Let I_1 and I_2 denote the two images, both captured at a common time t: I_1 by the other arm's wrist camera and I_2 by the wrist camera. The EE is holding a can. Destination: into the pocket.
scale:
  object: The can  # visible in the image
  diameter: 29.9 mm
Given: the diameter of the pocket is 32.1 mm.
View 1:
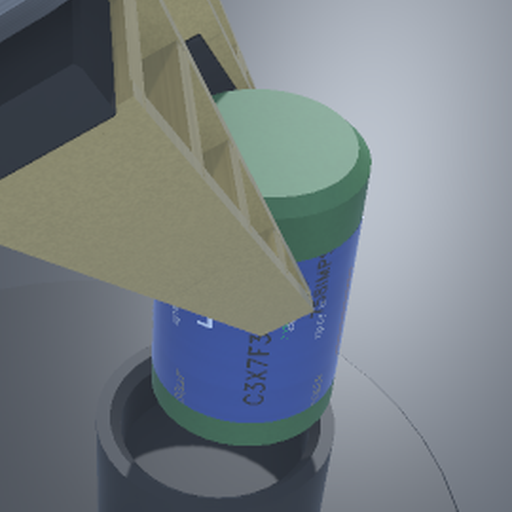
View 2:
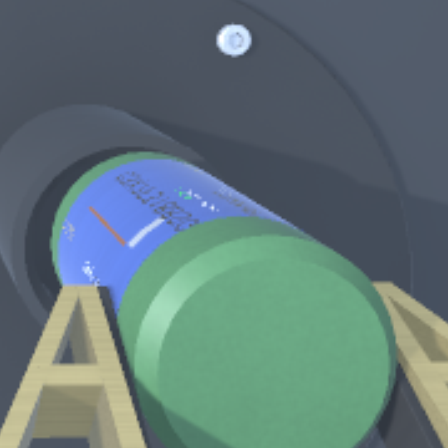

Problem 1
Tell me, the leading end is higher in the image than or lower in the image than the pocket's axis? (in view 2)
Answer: Higher
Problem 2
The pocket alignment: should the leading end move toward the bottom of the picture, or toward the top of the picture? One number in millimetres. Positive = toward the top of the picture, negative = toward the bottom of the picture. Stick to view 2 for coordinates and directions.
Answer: -3.9
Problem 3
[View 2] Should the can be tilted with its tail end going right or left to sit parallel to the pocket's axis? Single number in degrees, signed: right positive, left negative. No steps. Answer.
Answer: 0.0
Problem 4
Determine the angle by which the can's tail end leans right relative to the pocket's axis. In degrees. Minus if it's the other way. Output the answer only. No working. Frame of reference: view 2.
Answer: 0.0
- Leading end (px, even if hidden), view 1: (241, 385)
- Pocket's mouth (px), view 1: (215, 415)
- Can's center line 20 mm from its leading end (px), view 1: (250, 296)
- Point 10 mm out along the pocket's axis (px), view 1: (219, 374)
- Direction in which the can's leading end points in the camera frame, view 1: [-0.05, 0.72, 0.69]
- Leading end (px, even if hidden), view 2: (139, 238)
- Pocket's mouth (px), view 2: (127, 248)
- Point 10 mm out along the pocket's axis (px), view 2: (145, 267)
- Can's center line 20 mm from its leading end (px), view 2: (181, 280)
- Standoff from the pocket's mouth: 6.9 mm
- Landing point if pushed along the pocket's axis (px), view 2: (126, 226)
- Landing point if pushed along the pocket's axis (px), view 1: (238, 414)
